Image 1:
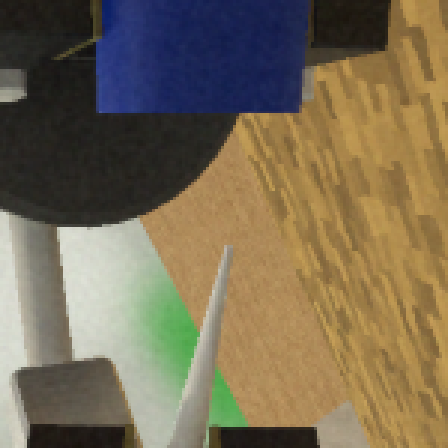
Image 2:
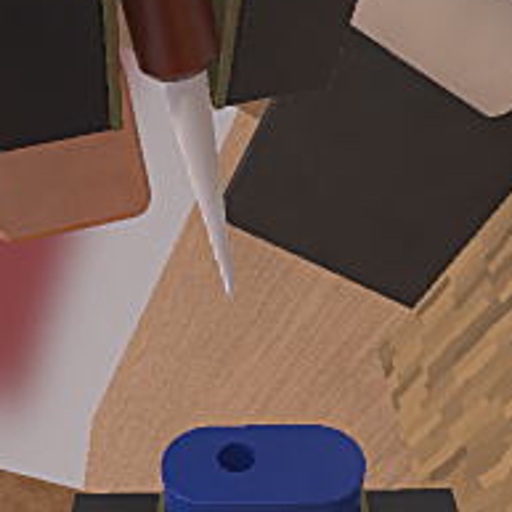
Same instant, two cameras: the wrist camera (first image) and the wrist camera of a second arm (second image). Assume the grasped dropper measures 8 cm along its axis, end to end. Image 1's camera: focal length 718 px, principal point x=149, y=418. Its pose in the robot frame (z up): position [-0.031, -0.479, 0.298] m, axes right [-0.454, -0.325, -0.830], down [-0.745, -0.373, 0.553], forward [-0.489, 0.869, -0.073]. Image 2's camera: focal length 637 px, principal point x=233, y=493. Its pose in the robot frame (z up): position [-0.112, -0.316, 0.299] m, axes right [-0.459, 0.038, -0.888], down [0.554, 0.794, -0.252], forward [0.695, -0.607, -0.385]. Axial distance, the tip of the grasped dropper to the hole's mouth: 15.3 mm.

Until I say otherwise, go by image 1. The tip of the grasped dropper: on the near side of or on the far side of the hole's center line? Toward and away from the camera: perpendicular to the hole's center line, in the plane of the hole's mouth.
near side

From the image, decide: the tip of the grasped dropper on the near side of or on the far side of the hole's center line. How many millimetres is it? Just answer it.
16.0 mm to the near side

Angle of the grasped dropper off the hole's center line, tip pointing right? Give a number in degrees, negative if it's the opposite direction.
+9.4

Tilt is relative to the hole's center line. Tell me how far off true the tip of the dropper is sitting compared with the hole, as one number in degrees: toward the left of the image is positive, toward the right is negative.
-9.4°

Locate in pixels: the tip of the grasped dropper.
x=229, y=245

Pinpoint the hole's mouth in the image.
x=179, y=113

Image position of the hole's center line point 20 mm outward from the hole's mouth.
x=176, y=257

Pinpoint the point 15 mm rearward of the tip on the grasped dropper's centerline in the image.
x=206, y=356

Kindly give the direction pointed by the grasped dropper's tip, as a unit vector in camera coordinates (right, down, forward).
[0.17, -0.90, -0.40]

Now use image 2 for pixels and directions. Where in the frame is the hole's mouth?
x=236, y=457

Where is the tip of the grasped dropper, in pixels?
x=232, y=295

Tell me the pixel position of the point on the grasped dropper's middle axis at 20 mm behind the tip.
x=202, y=162

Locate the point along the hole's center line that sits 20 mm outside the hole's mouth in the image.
x=232, y=350

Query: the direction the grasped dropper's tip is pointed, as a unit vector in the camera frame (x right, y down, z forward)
[0.17, 0.54, 0.83]

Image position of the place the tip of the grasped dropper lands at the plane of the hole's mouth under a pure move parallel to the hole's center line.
x=234, y=375

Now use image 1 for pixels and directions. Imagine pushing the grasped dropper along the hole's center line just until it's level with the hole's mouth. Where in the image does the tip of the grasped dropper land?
x=236, y=114

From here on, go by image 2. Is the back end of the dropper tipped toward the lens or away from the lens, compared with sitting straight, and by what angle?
Toward the lens, 4.1°

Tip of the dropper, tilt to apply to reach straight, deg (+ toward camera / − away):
4.1°

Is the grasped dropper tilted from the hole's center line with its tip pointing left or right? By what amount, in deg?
8.5° right

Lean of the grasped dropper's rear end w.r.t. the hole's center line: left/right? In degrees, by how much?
8.5° left

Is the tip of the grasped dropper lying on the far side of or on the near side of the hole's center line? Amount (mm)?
17.6 mm to the far side

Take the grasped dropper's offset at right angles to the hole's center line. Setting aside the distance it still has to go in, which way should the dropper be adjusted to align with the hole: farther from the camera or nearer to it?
Nearer
